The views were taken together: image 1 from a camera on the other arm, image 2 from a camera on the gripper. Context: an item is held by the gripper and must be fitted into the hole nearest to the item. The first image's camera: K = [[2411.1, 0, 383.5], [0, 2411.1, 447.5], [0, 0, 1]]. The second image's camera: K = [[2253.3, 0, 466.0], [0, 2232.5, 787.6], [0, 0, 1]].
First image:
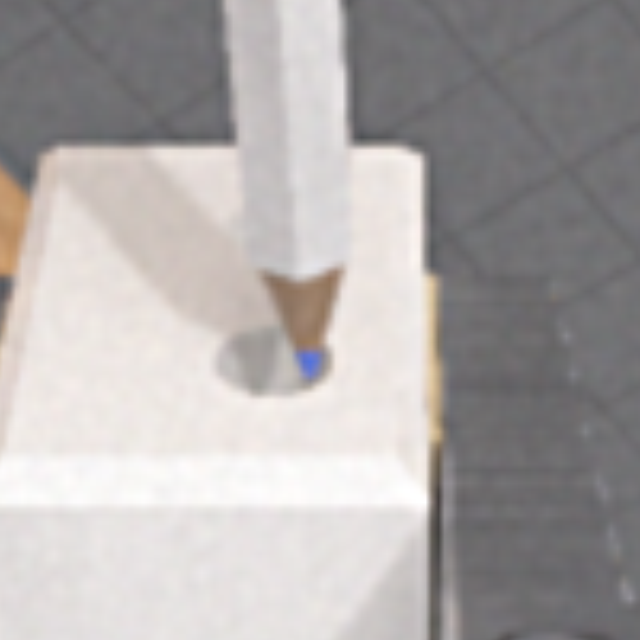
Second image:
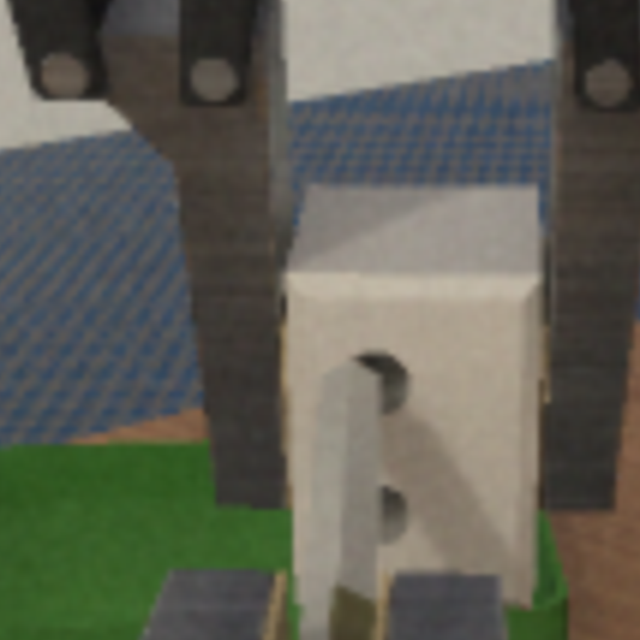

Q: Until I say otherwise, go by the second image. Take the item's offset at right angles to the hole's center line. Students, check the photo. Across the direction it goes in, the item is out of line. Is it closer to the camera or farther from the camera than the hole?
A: Closer
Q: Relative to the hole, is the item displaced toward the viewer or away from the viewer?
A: Toward the viewer
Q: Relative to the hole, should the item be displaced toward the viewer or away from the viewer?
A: Away from the viewer
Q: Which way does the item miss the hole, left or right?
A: left
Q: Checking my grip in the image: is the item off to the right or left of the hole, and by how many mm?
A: Left, 2.9 mm
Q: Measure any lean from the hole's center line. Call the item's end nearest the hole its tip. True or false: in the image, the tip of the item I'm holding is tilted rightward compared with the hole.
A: False
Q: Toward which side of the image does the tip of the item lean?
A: Left
